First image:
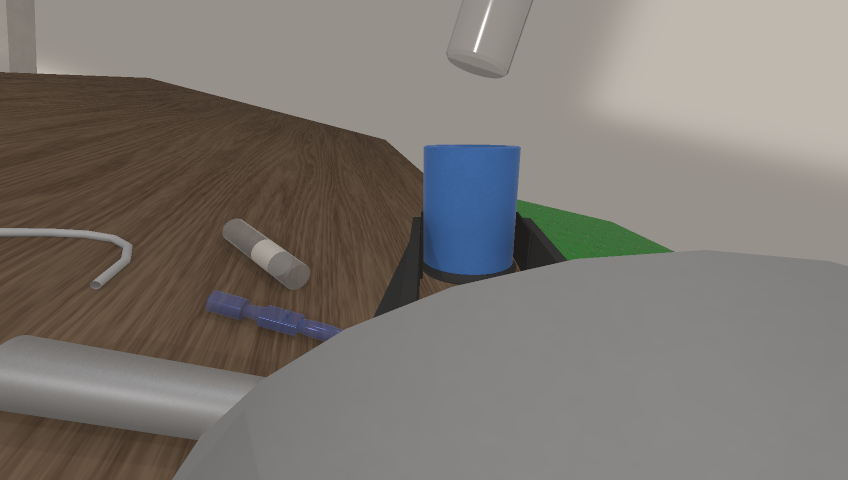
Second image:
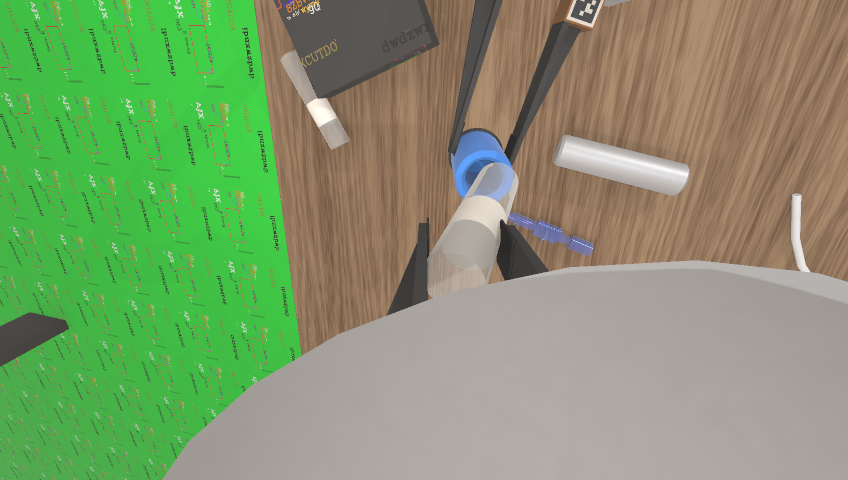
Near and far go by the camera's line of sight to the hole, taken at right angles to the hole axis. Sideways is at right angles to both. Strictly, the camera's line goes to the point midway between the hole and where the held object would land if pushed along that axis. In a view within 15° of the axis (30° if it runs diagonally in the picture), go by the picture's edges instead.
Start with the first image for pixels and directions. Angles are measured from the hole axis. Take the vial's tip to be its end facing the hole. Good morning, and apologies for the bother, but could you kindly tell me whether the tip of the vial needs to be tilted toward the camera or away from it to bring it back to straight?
Away
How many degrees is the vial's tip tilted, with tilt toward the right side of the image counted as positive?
-17°
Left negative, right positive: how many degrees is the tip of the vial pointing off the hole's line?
-17°
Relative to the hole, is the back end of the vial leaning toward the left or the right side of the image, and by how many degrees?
Toward the right side, 17 degrees
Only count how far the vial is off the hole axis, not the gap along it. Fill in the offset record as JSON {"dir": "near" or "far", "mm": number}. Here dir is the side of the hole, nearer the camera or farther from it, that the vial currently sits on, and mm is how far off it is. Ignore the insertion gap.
{"dir": "near", "mm": 8}
